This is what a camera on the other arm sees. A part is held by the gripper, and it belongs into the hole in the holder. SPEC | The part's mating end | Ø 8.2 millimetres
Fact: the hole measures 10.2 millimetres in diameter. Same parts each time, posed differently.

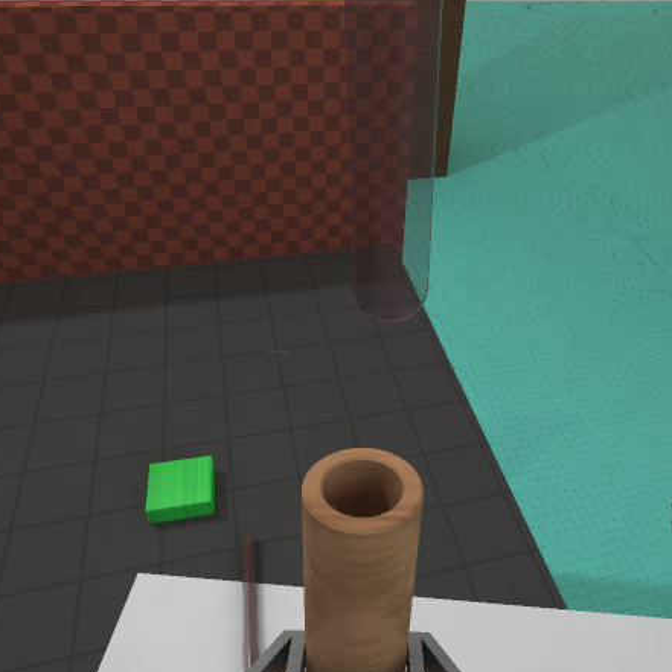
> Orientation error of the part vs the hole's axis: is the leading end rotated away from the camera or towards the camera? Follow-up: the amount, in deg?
8 deg away
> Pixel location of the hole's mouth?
(363, 485)
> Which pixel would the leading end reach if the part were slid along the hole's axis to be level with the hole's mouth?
(382, 463)
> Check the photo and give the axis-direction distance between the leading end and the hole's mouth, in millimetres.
22

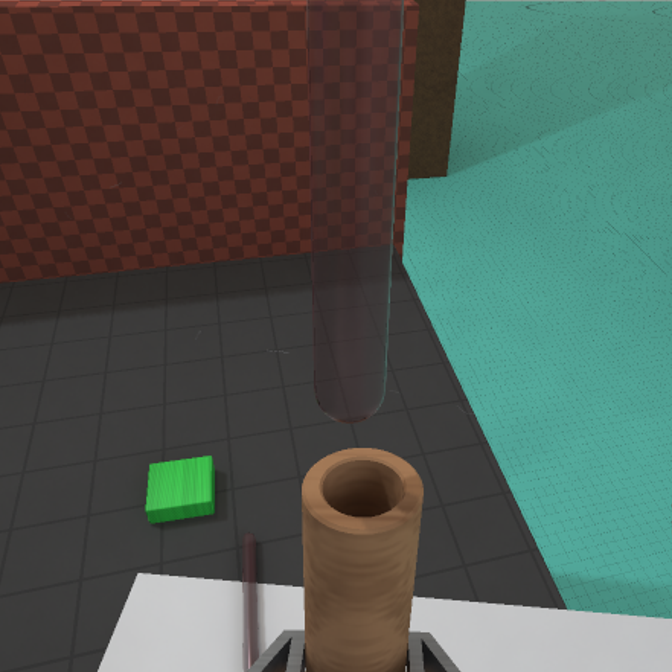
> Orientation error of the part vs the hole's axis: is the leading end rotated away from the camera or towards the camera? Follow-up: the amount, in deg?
0 deg
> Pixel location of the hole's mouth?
(363, 485)
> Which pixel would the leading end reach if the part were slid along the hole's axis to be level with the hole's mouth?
(348, 478)
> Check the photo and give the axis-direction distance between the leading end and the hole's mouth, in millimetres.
10

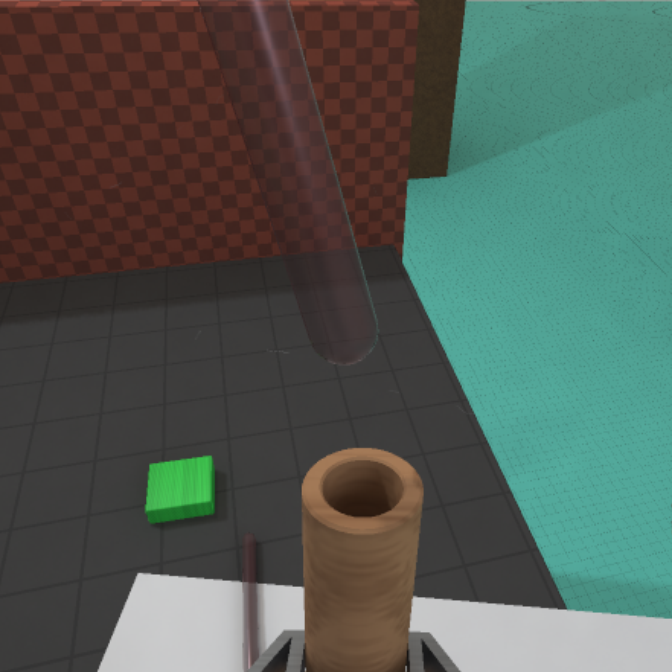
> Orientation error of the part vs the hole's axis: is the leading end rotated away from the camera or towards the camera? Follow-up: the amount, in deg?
6 deg towards
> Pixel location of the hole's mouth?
(363, 485)
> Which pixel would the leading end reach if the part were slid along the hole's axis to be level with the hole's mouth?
(350, 456)
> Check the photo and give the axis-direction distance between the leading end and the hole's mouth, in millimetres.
15

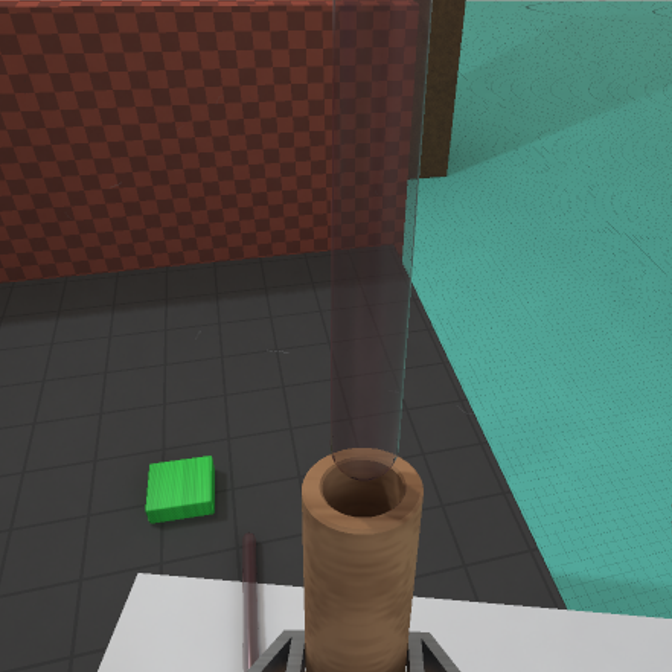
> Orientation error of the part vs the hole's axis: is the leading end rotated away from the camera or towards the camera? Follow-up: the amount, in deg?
0 deg
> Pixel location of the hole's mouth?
(363, 485)
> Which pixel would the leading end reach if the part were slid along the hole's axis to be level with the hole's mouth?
(363, 485)
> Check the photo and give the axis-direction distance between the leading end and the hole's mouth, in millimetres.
2

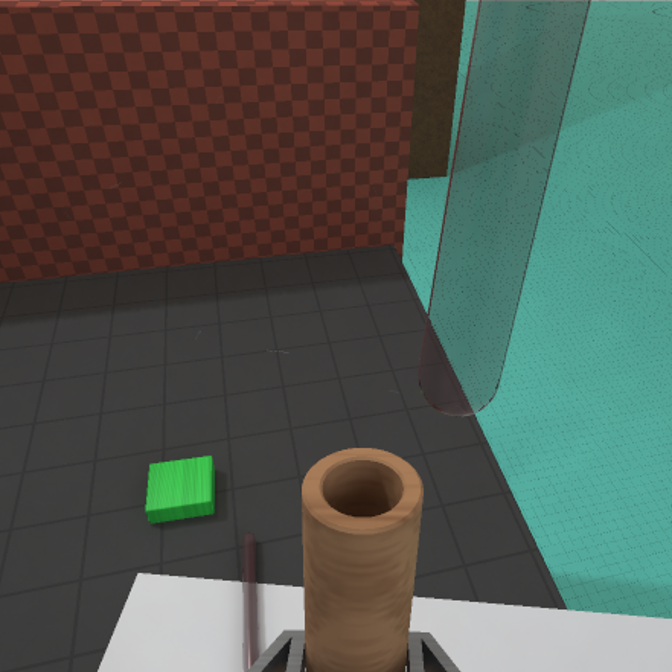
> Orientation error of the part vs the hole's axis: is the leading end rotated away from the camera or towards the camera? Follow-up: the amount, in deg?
1 deg towards
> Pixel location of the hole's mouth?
(363, 485)
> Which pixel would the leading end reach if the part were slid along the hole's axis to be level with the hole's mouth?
(437, 526)
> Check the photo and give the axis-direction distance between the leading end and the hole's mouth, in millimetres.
17
